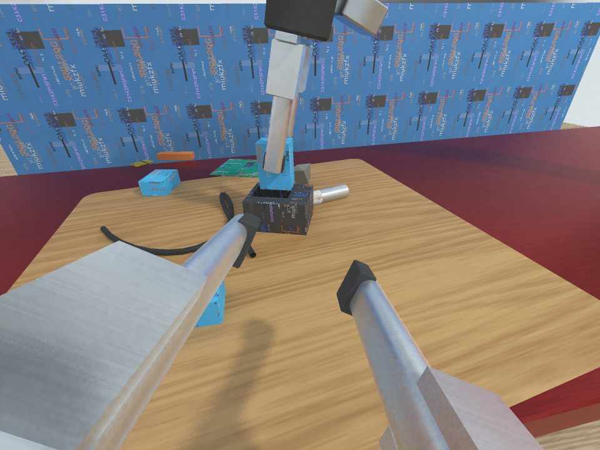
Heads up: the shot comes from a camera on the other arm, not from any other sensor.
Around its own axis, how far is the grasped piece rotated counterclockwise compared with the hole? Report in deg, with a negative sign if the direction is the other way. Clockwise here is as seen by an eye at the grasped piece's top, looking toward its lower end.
1
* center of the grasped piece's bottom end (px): (277,185)
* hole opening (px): (272,191)
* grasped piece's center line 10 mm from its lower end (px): (277,178)
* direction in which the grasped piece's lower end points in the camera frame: [0.03, 0.85, 0.52]
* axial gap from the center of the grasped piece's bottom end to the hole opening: 5.1 mm
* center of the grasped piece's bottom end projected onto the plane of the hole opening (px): (278,189)
